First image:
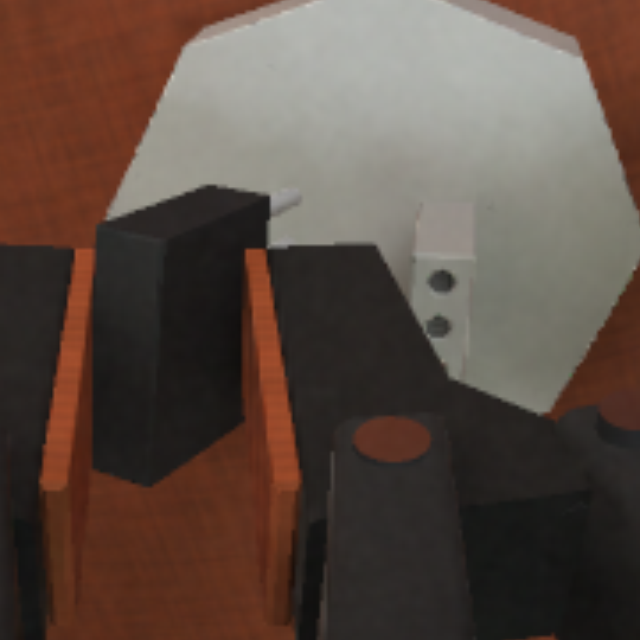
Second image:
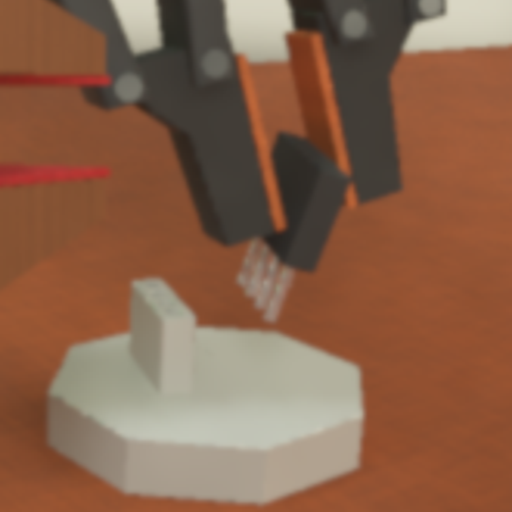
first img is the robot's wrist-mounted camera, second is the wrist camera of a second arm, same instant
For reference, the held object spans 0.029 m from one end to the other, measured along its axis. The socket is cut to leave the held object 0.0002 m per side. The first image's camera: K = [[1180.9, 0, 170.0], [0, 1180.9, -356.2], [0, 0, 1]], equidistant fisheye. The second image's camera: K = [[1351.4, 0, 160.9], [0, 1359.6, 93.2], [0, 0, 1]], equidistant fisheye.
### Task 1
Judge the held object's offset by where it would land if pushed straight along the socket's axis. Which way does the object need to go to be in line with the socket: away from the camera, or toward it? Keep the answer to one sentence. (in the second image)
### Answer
It needs to go away from the camera.

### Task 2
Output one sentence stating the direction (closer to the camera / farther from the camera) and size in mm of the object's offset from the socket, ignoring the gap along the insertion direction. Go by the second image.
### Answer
The object is 3.3 mm closer to the camera.

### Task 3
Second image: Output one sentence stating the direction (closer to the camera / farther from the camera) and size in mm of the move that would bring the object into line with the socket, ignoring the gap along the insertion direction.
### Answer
Move it 3.3 mm farther from the camera.

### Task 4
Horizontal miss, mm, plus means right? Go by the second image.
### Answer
16.8 mm

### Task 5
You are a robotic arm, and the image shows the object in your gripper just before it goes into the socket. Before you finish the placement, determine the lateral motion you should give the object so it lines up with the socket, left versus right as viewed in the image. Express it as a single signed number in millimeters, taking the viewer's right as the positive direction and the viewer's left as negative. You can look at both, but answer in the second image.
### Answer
-16.8 mm

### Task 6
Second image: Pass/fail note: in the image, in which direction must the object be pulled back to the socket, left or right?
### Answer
Left

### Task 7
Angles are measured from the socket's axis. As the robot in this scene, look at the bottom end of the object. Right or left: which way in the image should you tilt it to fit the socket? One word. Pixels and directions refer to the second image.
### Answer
right
